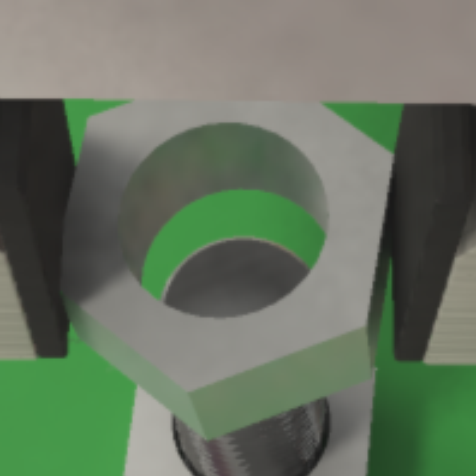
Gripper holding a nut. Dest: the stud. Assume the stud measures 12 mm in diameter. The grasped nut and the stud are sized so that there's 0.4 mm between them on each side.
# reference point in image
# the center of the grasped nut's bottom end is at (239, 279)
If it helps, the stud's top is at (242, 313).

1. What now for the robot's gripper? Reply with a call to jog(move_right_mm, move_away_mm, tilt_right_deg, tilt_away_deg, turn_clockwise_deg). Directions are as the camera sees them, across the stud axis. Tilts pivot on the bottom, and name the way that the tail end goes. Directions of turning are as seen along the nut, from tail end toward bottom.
jog(0.0, -0.3, 4, -1, 0)

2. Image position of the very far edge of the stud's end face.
(235, 235)

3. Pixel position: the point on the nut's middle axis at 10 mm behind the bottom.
(223, 219)

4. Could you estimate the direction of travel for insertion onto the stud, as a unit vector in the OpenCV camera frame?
[0.01, 0.41, 0.91]

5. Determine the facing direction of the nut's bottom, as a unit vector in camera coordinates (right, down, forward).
[0.08, 0.42, 0.90]

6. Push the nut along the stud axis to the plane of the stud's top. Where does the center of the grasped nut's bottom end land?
(241, 309)
